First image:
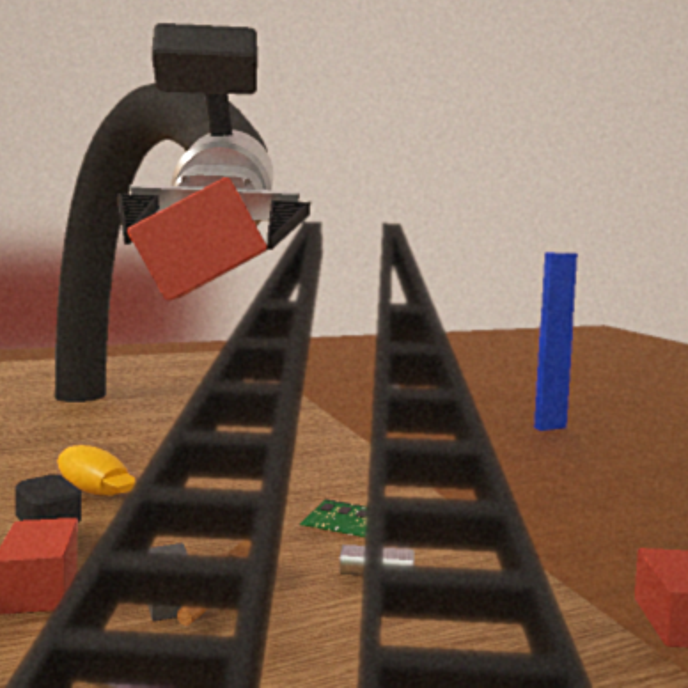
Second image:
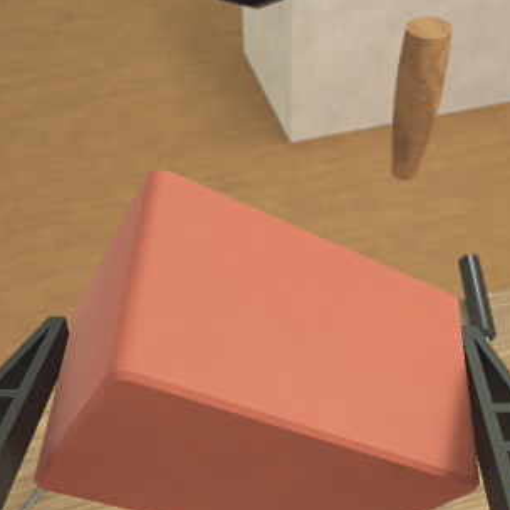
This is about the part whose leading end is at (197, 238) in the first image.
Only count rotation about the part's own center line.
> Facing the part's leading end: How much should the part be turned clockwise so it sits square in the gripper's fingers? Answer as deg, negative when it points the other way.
31
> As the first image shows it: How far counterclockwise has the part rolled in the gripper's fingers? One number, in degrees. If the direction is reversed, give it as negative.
31
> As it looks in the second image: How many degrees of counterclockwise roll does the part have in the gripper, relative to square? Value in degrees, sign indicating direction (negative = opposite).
-31
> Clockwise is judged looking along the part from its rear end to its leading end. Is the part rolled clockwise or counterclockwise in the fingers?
Clockwise
